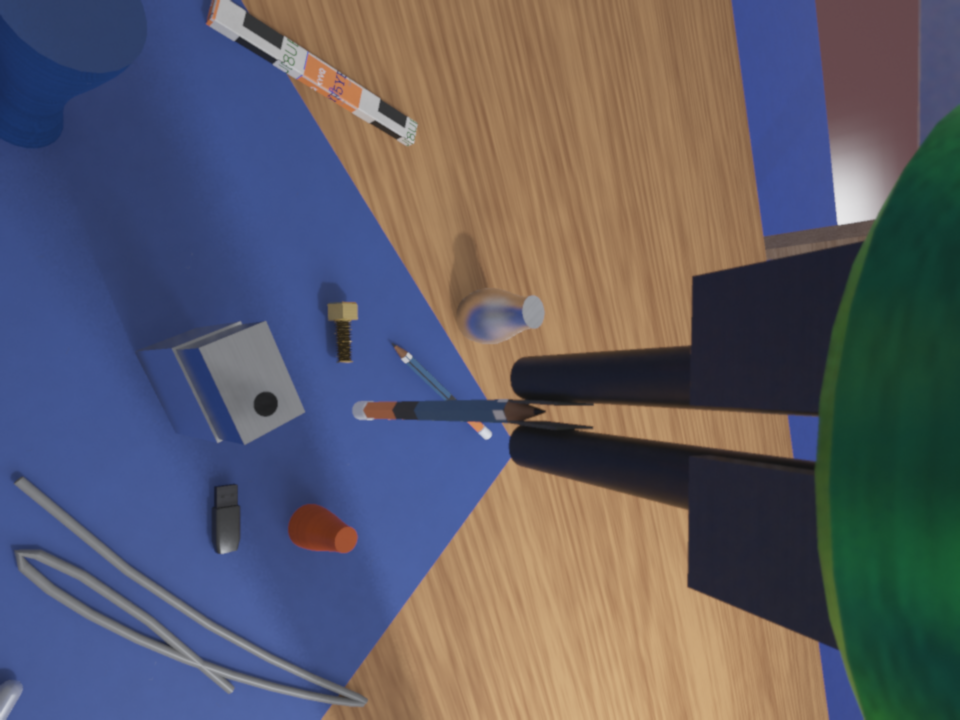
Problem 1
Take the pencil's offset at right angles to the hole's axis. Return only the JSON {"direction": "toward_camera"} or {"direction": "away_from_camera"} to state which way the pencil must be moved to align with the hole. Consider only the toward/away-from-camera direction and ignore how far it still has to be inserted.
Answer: {"direction": "toward_camera"}
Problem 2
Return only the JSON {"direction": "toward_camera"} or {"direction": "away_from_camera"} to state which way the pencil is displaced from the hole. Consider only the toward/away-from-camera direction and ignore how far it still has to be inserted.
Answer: {"direction": "away_from_camera"}
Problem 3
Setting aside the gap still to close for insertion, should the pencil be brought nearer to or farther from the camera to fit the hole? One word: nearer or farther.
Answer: nearer
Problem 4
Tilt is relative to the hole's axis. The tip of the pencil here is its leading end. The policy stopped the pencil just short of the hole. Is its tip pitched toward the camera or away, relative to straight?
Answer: Its tip is pitched away from the camera.
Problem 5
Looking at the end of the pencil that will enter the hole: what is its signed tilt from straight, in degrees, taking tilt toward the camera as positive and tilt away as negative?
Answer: -10°
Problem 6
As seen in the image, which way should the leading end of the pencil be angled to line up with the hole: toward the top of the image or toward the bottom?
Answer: top
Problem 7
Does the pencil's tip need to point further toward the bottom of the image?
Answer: No
